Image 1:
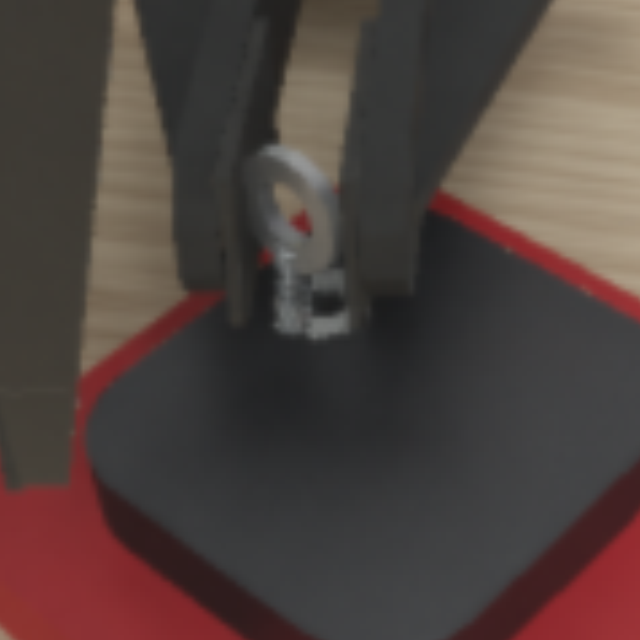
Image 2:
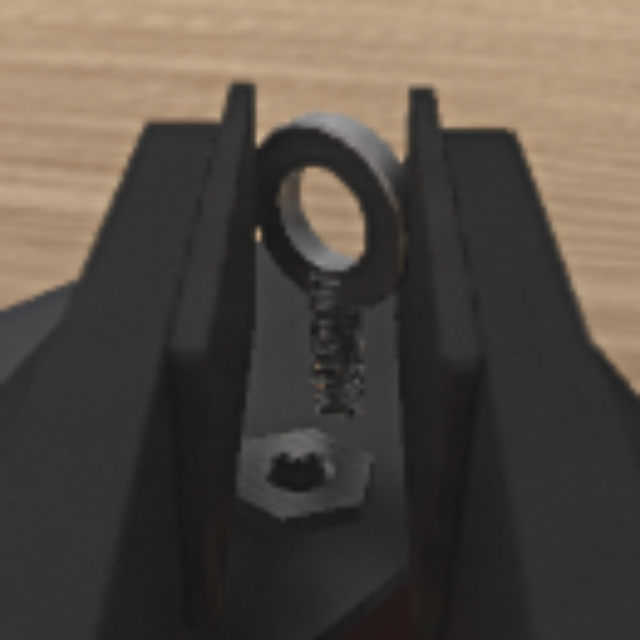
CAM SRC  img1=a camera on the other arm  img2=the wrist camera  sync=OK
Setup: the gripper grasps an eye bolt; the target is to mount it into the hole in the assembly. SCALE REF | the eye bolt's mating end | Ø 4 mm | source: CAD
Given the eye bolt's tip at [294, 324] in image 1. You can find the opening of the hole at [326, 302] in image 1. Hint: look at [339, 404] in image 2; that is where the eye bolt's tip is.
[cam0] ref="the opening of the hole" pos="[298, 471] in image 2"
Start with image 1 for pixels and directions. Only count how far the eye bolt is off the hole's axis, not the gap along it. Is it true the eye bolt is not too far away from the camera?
Yes

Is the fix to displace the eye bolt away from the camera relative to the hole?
Yes

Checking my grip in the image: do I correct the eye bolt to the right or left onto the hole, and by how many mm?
Right, 4 mm

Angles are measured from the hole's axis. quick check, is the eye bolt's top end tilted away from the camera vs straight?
yes

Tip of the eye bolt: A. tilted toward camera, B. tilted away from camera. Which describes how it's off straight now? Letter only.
A

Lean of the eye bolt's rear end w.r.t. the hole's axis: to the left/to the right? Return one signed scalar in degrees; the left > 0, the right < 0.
-4

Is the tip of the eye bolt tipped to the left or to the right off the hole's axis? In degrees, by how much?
left, 4°
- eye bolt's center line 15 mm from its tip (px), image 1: [292, 220]
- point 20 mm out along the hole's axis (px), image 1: [313, 170]
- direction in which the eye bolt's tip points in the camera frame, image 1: [0.01, 0.72, 0.69]
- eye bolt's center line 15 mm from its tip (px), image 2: [332, 232]
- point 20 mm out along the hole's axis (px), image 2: [302, 223]
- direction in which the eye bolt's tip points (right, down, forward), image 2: [0.05, 0.91, 0.42]
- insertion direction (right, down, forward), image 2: [-0.01, 0.93, 0.37]
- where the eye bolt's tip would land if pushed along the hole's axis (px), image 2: [338, 428]
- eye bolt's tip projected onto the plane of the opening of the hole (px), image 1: [295, 338]
